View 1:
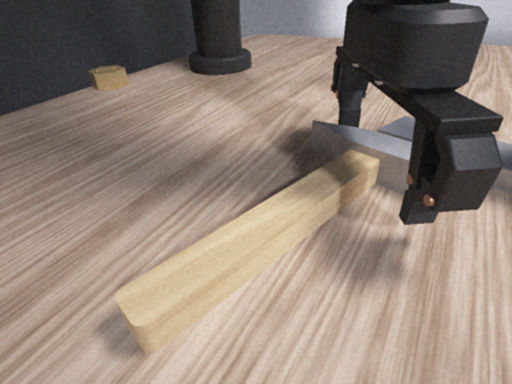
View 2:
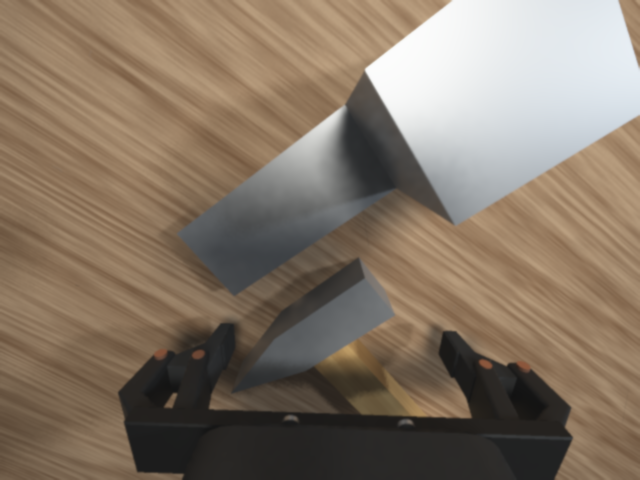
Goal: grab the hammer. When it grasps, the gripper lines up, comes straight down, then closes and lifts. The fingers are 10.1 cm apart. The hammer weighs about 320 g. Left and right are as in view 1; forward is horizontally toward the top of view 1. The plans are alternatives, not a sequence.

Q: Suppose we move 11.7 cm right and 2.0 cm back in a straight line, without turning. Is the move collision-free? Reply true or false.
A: false

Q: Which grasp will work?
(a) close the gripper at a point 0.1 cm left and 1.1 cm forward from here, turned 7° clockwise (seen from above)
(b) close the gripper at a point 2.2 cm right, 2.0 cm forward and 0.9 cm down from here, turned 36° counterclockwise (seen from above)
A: (a)

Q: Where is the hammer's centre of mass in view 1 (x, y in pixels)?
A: (369, 163)

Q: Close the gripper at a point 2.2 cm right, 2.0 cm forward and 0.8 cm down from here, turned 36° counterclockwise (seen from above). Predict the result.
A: It slips out as the fingers close.

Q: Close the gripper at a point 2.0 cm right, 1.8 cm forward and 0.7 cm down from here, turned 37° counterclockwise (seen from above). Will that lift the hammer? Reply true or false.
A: false

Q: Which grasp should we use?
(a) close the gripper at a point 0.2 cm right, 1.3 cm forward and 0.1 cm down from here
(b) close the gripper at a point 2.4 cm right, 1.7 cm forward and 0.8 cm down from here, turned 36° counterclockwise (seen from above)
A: (a)

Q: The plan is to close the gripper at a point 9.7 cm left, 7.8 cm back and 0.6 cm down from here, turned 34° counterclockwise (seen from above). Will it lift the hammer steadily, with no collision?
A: No

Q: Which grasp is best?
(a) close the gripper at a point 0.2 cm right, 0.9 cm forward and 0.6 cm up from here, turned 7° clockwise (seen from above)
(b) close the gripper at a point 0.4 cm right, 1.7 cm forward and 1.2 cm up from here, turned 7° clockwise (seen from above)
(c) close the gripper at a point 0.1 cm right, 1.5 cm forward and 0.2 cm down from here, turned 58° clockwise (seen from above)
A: (a)

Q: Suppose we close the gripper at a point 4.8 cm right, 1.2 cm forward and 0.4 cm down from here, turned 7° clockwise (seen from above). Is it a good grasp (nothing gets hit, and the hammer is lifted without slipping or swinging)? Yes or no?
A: No

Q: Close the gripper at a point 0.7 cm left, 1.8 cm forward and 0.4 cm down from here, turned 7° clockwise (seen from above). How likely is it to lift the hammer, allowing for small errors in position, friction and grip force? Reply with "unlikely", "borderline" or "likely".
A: borderline

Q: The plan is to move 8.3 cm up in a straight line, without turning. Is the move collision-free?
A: Yes.
